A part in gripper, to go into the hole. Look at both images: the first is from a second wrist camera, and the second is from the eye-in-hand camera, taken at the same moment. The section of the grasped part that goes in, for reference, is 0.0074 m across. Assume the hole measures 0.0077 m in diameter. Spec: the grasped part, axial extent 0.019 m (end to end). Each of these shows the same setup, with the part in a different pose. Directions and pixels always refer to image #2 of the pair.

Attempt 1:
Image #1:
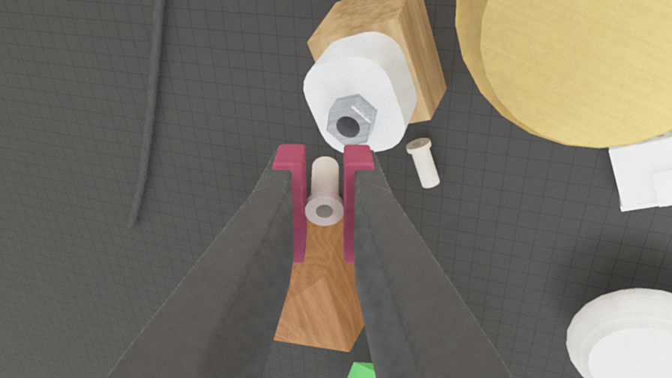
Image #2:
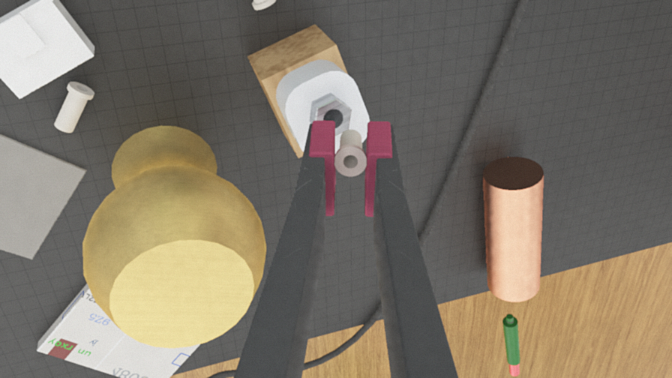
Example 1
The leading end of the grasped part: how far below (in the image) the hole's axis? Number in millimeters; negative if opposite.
0.0

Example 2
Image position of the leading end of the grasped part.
x=350, y=139

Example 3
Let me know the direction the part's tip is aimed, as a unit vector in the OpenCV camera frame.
[0.03, -0.44, 0.90]

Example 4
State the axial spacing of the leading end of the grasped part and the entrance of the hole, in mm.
21.8 mm

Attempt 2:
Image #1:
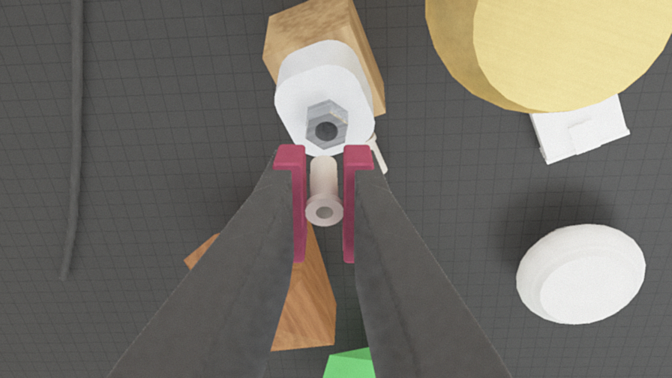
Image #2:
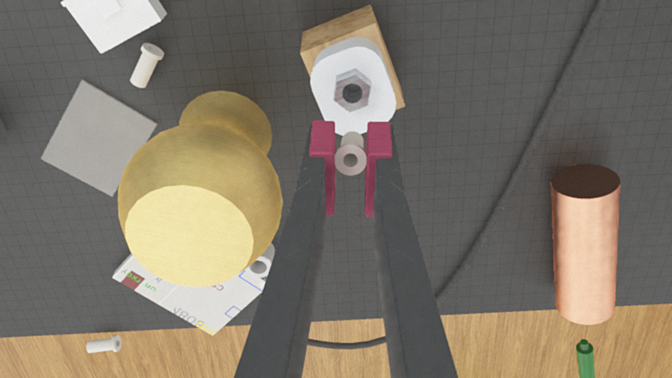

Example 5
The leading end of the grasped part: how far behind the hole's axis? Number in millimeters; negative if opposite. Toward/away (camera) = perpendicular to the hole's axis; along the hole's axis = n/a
7.9

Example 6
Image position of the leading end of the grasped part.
x=352, y=141

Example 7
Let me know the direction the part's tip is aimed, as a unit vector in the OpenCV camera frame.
[0.06, -0.38, 0.92]

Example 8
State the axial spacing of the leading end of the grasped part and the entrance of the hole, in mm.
29.4 mm

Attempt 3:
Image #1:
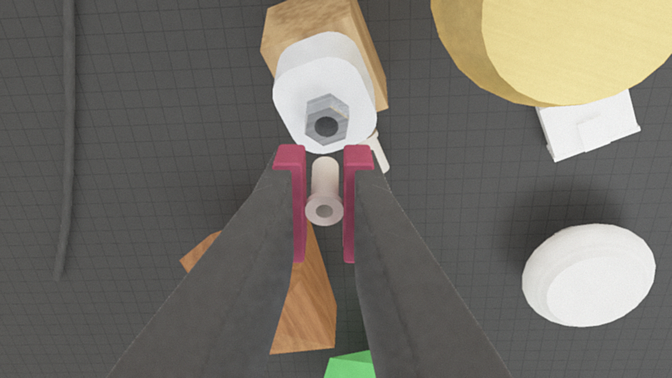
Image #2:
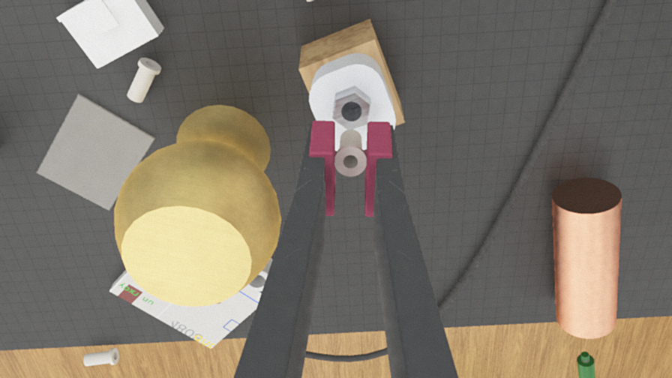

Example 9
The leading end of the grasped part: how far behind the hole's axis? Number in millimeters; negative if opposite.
1.9

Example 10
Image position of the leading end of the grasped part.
x=350, y=139

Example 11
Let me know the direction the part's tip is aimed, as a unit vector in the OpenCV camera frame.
[0.03, -0.44, 0.90]

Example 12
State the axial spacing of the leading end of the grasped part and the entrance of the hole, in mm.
23.9 mm

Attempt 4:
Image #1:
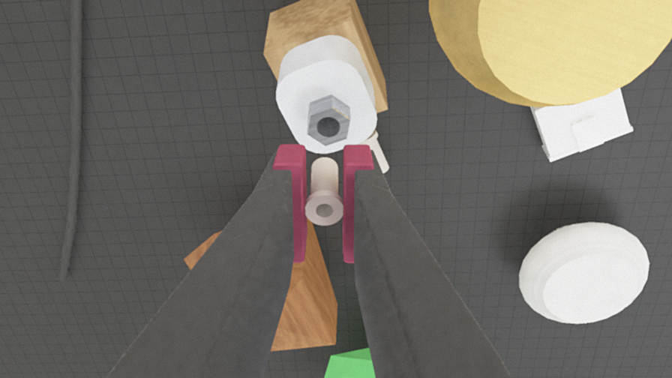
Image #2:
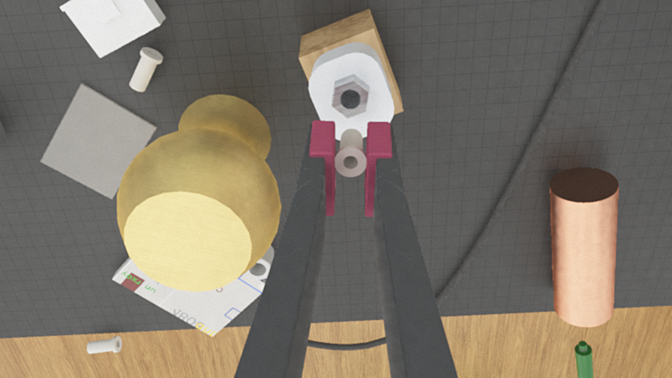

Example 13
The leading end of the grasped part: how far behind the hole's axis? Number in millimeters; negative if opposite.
4.5

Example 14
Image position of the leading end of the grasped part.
x=351, y=138

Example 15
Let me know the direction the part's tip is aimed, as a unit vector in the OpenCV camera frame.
[0.04, -0.47, 0.88]

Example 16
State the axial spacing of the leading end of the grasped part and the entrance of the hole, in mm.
28.7 mm

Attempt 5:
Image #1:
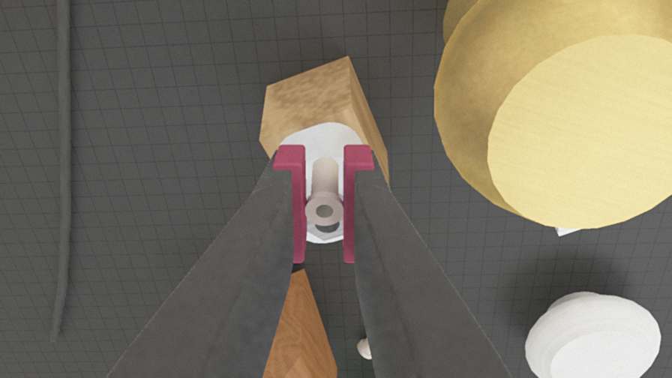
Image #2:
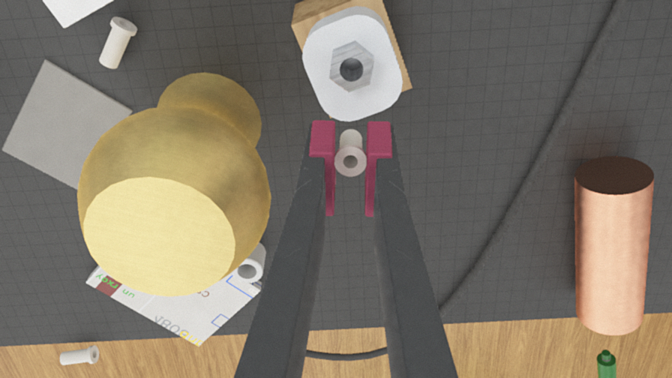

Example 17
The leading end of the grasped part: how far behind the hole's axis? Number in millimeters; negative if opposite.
23.1

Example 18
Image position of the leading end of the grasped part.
x=350, y=139

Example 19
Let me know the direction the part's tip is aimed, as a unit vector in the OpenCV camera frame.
[0.03, -0.44, 0.90]

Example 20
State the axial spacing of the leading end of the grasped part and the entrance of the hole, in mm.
1.9 mm
